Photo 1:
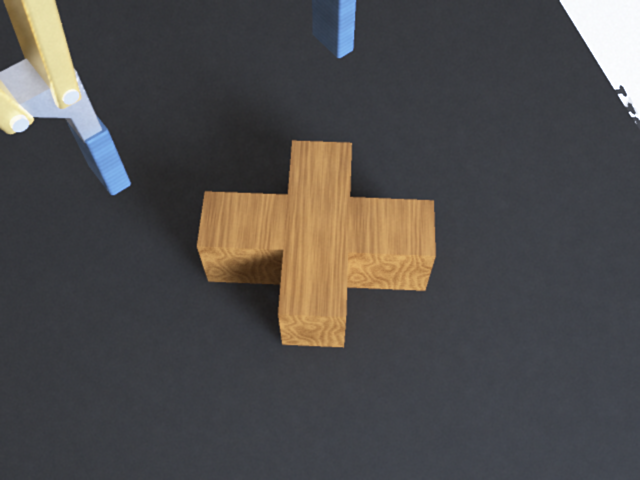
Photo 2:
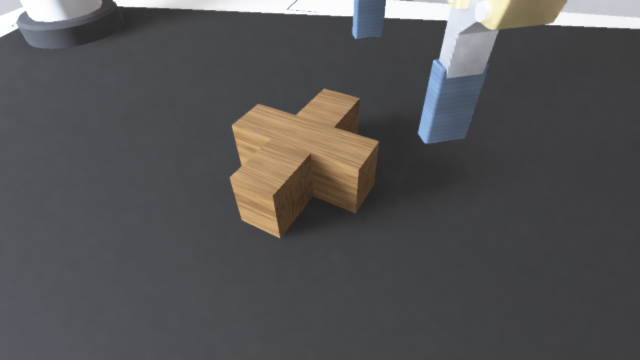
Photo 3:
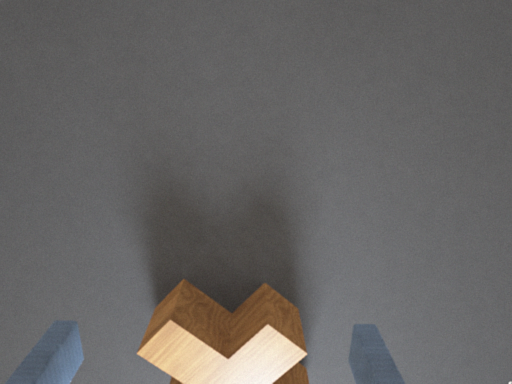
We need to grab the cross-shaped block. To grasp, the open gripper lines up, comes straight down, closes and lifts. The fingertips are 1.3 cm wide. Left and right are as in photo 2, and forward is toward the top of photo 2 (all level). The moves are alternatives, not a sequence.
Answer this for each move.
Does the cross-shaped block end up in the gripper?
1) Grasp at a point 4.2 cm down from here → No
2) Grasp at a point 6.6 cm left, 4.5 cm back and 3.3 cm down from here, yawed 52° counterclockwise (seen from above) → Yes
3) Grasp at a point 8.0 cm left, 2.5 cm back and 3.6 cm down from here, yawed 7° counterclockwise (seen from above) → No
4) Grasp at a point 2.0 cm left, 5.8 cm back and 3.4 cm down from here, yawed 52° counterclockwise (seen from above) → No
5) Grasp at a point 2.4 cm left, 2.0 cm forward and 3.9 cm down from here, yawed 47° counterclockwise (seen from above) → Yes
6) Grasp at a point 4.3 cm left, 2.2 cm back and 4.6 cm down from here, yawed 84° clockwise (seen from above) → Yes
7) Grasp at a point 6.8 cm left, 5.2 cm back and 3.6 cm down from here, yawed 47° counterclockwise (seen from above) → Yes
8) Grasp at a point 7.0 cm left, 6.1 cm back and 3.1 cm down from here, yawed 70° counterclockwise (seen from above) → No
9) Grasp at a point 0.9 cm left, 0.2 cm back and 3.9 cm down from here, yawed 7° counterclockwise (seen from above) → No
